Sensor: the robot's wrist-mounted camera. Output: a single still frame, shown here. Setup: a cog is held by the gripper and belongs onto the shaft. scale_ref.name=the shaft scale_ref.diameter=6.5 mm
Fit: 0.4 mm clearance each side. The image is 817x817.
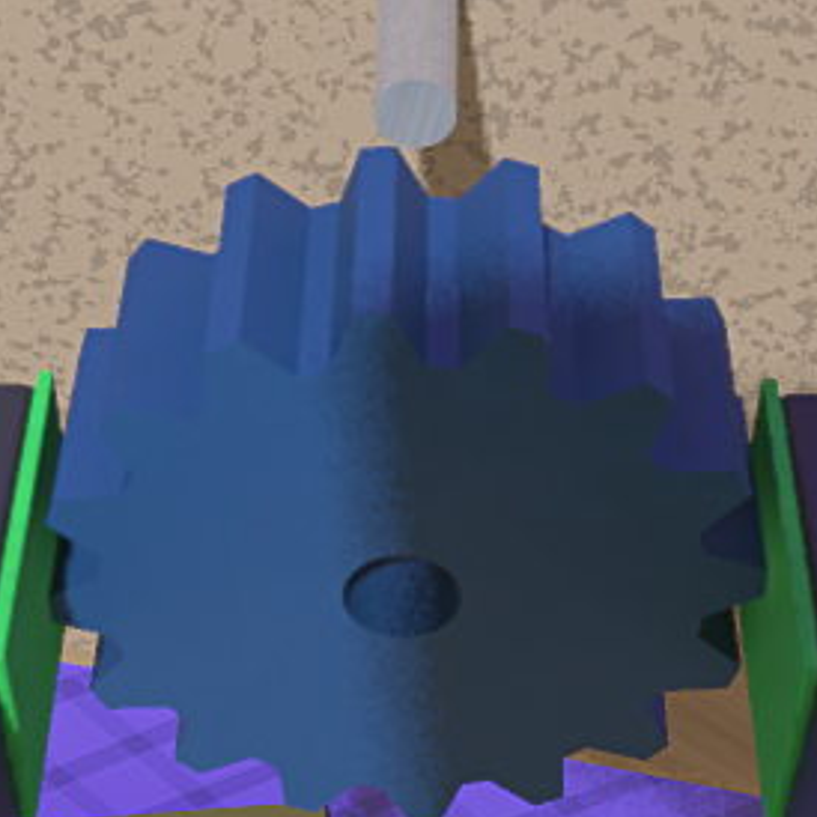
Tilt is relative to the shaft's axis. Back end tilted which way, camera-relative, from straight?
Toward the camera.
